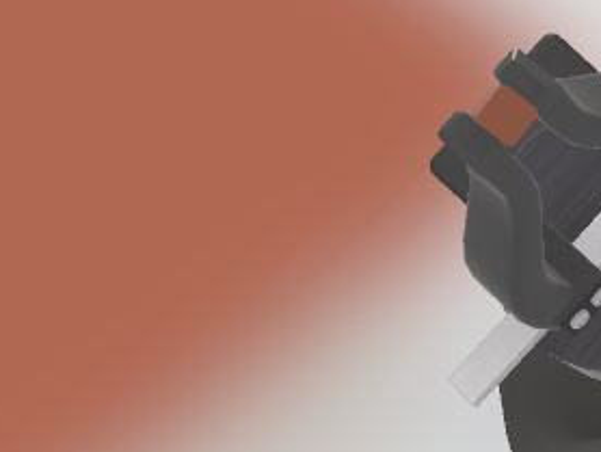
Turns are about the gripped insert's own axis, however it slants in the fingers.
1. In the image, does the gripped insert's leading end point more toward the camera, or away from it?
toward
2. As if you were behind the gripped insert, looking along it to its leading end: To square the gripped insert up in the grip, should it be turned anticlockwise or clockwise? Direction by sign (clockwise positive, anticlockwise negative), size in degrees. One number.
-5
